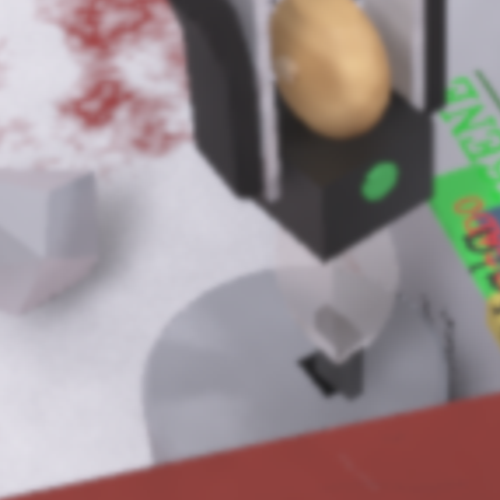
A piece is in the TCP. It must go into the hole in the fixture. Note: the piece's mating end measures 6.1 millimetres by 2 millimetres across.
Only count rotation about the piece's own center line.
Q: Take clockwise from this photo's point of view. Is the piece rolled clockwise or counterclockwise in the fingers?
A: Counterclockwise
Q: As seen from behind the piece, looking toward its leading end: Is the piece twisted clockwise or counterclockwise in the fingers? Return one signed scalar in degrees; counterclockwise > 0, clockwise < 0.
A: 8
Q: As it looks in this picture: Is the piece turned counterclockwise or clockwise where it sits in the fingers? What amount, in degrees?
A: 8° counterclockwise
